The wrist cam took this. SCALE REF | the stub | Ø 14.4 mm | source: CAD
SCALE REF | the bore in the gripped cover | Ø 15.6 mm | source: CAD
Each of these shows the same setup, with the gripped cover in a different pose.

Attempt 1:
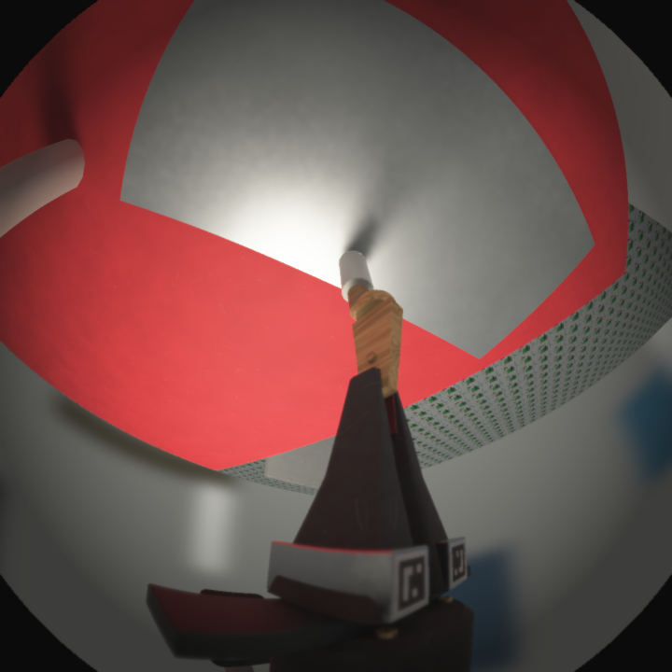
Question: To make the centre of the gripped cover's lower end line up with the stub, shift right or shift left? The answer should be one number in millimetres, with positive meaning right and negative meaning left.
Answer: -9.1
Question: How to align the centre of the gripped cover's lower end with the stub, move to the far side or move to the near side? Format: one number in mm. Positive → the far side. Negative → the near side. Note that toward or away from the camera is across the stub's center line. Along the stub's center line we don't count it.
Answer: 4.8
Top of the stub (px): (362, 314)

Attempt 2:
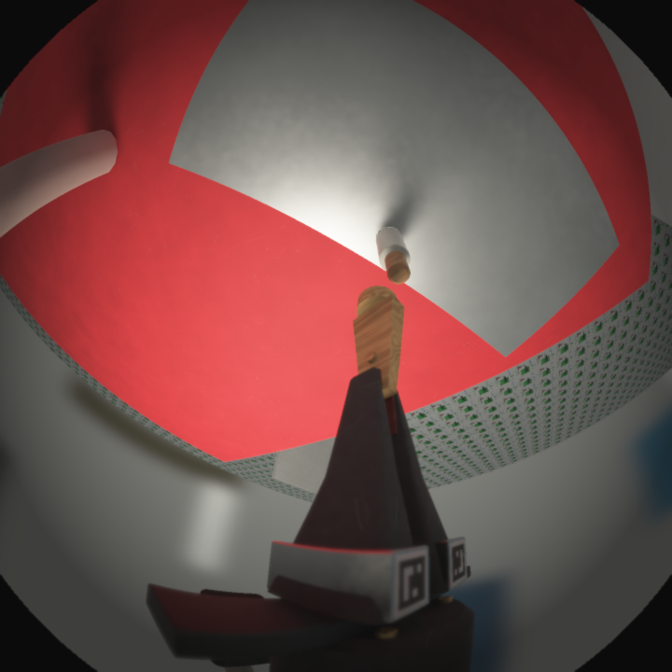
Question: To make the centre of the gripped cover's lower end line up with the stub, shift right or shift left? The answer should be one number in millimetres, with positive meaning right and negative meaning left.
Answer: 15.2
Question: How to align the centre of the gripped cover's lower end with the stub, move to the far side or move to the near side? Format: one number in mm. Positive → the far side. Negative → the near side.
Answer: -5.3
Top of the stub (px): (399, 275)

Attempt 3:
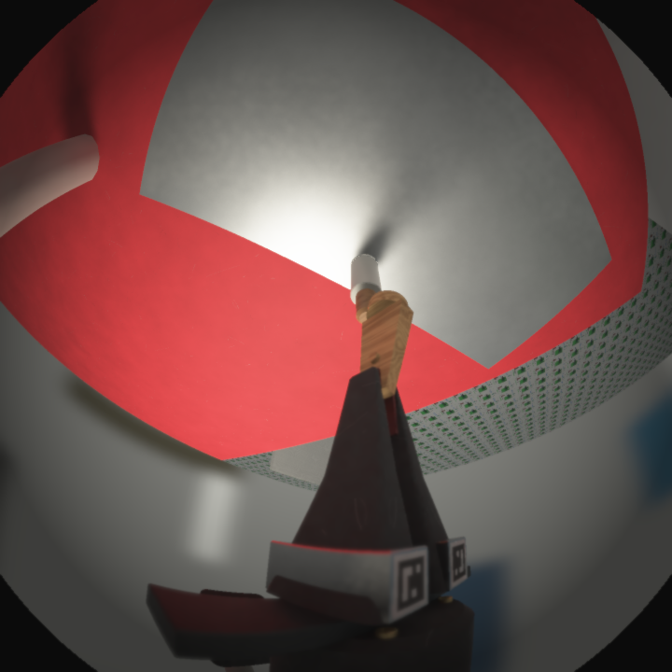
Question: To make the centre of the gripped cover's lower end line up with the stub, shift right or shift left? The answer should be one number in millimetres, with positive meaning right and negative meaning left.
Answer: -12.7
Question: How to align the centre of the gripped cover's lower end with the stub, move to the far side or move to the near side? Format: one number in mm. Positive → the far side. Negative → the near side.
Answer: 8.5
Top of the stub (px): (368, 318)

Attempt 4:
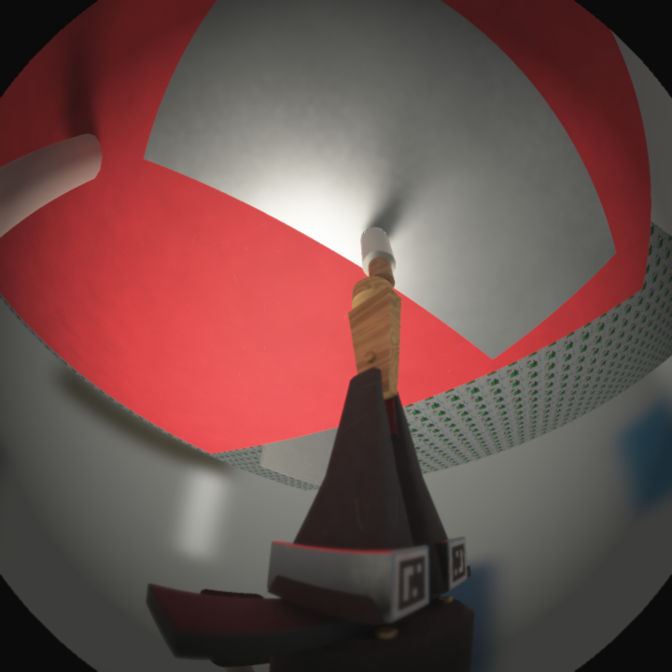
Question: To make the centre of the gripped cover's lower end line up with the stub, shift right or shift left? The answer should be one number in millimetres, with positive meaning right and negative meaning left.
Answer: 5.9
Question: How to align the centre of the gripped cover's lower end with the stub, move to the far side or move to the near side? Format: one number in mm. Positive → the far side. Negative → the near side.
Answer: -0.1
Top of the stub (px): (382, 285)

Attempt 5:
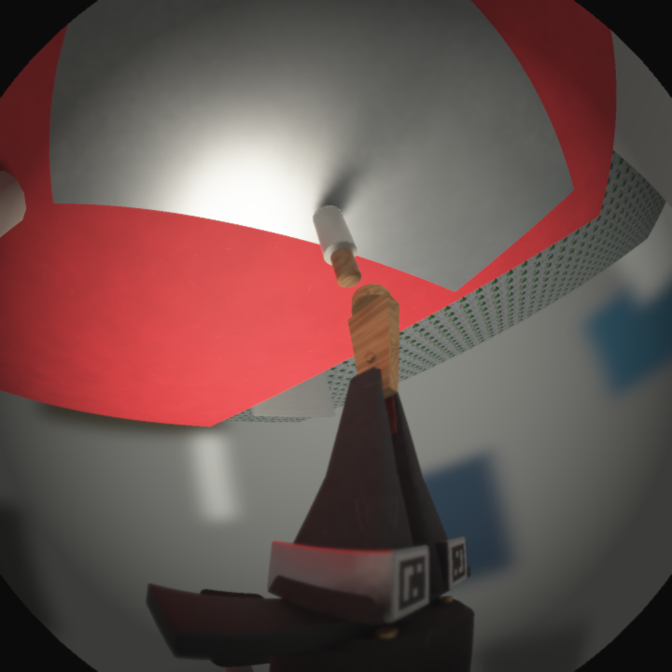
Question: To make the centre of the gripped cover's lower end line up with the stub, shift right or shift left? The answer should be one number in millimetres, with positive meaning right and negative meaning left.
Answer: -7.6
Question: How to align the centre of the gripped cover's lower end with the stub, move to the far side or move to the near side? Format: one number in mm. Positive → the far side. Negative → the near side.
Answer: -6.3
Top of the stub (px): (350, 281)

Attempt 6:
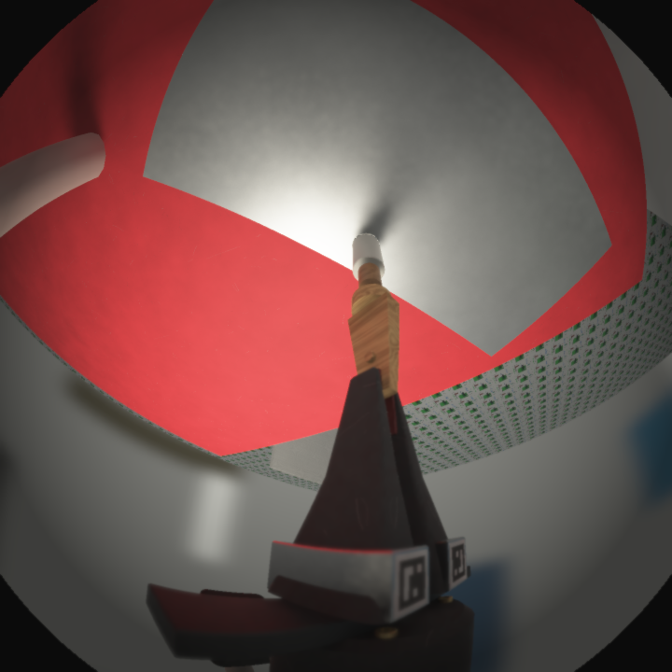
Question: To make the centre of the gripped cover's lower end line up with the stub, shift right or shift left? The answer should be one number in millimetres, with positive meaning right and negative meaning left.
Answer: 0.0
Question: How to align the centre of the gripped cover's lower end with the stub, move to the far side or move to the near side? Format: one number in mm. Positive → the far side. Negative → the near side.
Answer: 0.0
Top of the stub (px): (370, 290)

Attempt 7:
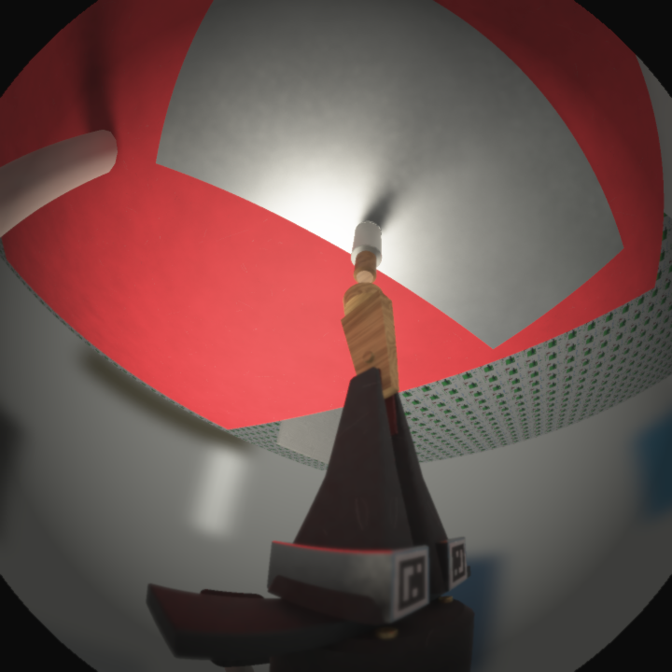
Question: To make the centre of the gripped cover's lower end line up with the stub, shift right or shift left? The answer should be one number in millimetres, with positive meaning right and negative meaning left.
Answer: -0.2
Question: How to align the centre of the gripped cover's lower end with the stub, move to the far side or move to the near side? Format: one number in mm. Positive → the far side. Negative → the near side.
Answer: 0.1
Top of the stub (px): (364, 277)
